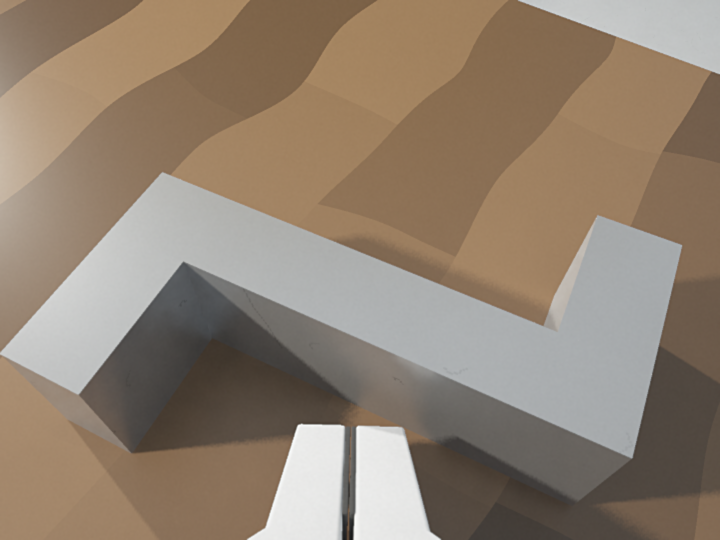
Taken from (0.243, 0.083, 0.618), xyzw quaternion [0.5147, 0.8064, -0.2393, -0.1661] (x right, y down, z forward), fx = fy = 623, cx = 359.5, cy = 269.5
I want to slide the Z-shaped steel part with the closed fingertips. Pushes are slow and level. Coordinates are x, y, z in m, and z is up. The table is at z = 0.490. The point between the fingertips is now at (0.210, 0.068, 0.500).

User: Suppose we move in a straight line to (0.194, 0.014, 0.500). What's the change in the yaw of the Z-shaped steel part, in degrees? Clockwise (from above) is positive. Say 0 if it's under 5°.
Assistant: 15

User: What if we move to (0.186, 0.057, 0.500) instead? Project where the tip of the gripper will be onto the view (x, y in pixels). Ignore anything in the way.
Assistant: (350, 334)

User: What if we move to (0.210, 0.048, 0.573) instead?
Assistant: (171, 148)

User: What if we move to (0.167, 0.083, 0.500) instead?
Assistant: (492, 307)
